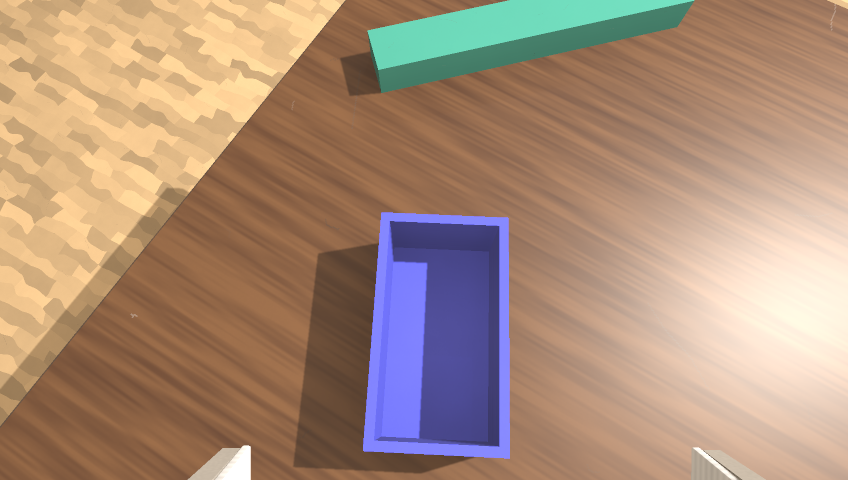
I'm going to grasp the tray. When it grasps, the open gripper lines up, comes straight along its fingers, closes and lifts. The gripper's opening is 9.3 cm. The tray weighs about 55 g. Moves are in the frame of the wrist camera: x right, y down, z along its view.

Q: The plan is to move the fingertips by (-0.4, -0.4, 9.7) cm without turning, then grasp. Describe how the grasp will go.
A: The fingers miss it, and close on air.
